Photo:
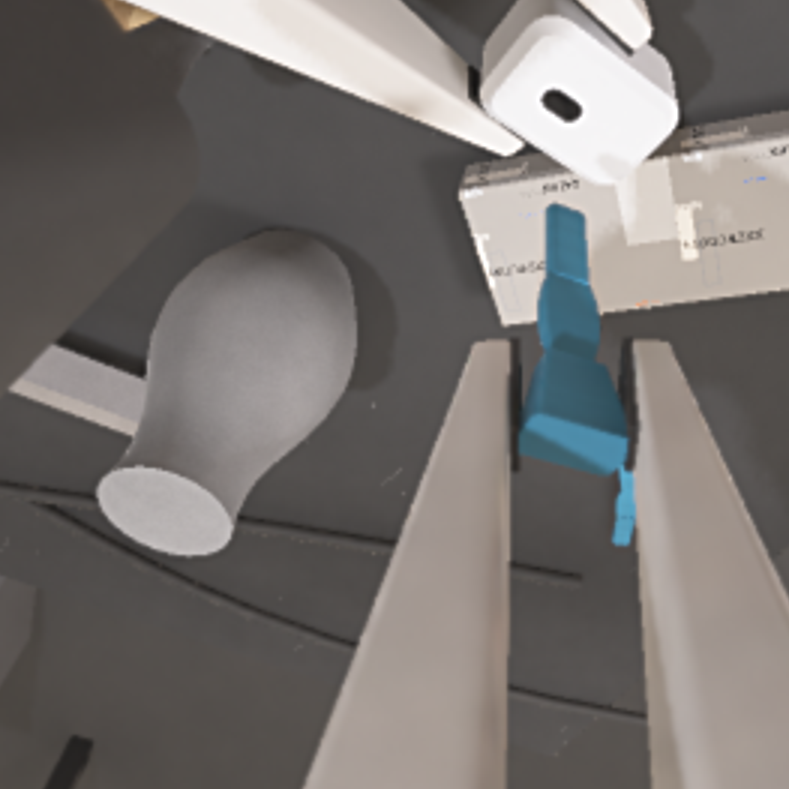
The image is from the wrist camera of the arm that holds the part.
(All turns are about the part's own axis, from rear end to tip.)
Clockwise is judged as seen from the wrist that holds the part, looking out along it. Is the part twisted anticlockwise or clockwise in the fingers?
clockwise
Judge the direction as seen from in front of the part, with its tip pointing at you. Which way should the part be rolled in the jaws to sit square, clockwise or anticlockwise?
clockwise
